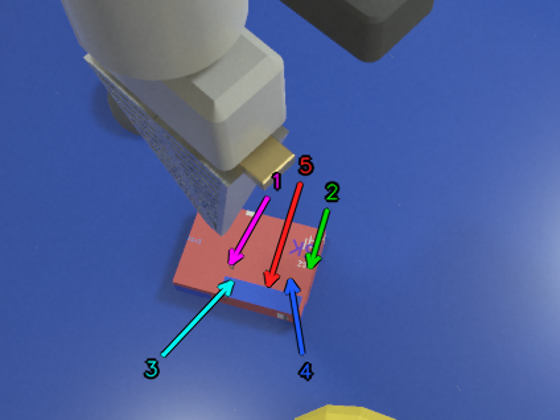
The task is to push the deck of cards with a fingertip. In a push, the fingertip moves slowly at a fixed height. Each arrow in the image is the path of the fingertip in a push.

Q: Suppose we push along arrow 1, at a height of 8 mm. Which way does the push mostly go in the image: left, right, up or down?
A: down

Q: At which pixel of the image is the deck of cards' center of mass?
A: (250, 260)

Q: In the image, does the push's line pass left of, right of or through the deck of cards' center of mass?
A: Left of it

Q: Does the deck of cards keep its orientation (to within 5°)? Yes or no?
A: No
